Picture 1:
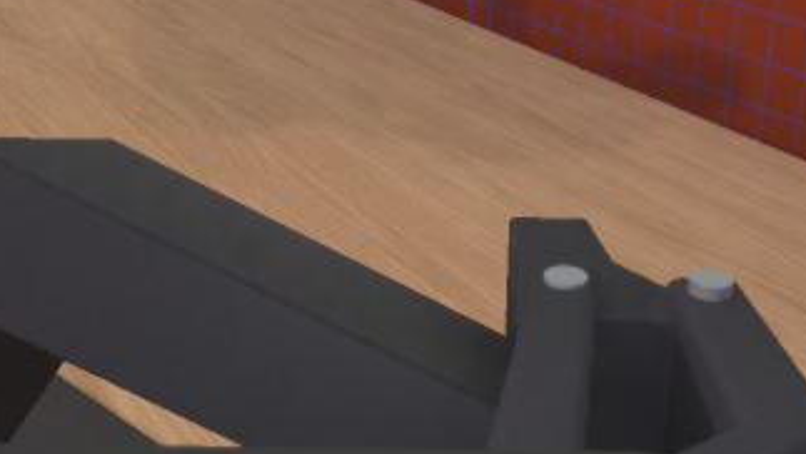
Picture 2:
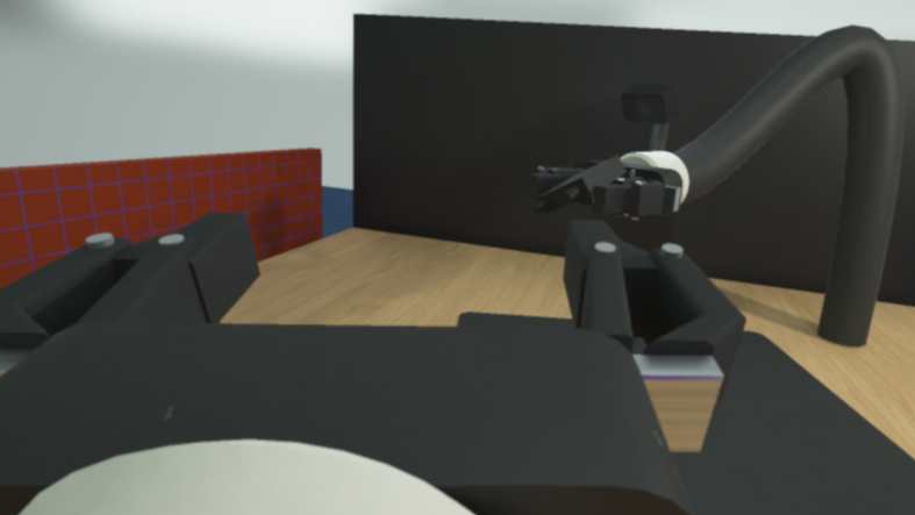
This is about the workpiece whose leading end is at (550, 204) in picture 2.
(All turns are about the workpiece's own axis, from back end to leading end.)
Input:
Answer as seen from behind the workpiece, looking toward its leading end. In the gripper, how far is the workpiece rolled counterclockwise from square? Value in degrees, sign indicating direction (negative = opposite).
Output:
-26

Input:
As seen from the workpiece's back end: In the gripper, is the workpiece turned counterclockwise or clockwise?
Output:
Clockwise
